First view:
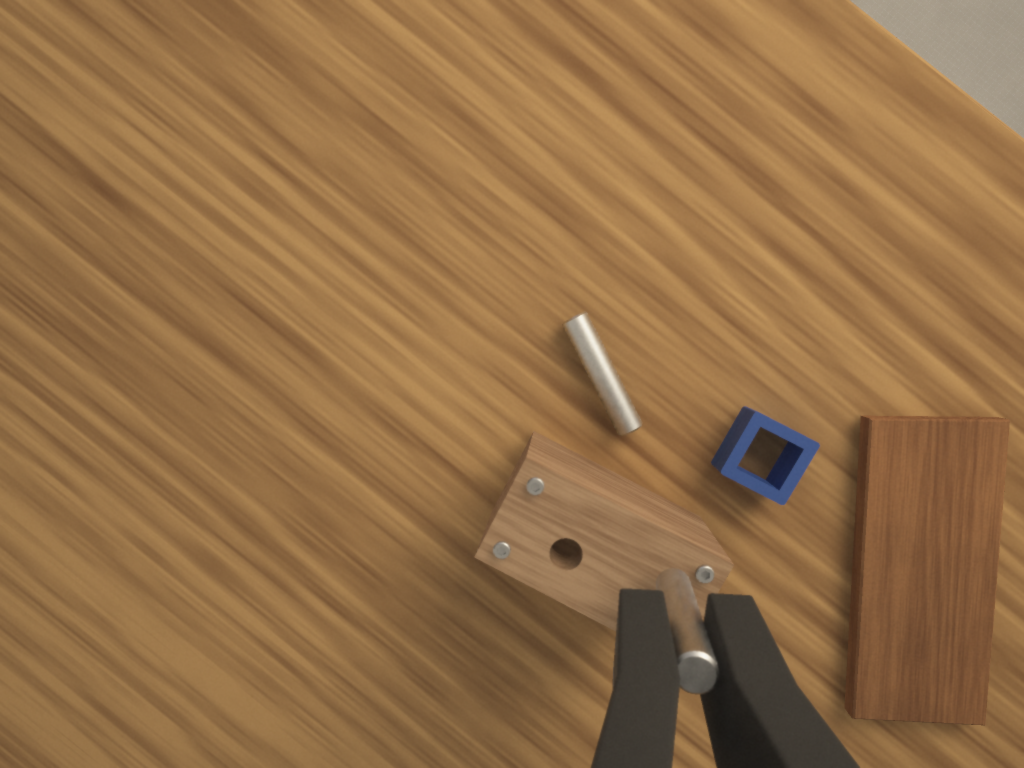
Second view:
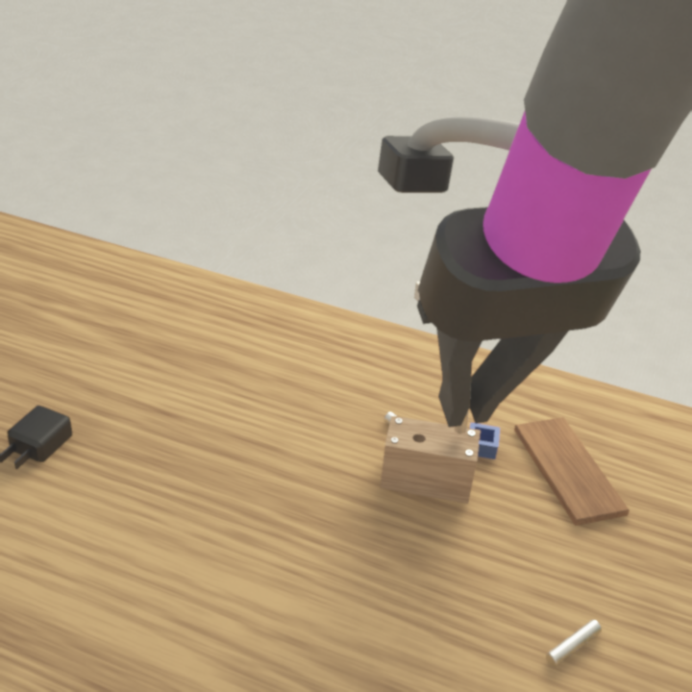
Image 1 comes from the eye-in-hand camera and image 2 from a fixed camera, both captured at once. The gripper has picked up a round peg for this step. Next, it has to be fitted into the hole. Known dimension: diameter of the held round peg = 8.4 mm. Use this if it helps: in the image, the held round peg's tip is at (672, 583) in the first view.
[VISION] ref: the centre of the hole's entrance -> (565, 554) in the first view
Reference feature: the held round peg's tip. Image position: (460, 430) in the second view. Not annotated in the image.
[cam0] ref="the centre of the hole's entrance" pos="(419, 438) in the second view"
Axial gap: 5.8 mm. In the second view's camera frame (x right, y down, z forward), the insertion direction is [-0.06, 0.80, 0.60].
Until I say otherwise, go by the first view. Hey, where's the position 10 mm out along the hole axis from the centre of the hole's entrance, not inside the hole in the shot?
(566, 569)

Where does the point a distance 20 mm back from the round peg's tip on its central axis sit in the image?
(682, 622)

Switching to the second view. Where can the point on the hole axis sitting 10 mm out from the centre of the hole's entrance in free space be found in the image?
(420, 426)

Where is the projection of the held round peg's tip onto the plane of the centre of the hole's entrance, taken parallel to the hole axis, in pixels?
(459, 436)

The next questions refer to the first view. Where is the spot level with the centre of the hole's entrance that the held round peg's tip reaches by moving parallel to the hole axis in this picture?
(668, 573)

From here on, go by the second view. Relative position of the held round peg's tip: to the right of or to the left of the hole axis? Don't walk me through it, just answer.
right

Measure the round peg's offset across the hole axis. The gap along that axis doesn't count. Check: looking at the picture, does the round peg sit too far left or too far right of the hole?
Too far right

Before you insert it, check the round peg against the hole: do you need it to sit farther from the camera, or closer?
Closer

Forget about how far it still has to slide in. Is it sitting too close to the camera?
No

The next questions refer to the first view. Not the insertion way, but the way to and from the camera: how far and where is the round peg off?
10.1 mm too far from the camera

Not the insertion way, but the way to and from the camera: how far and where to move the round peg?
10.1 mm closer to the camera

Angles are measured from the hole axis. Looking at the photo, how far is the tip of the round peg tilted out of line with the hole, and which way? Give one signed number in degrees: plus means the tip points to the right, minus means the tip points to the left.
4°
